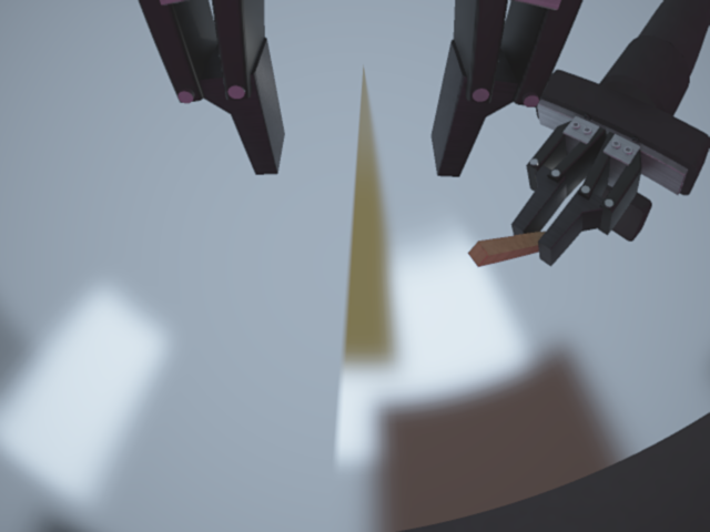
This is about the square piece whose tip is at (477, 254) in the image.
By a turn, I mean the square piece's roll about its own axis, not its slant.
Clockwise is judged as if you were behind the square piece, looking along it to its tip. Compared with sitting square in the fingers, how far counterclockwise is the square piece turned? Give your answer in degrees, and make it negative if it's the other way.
19
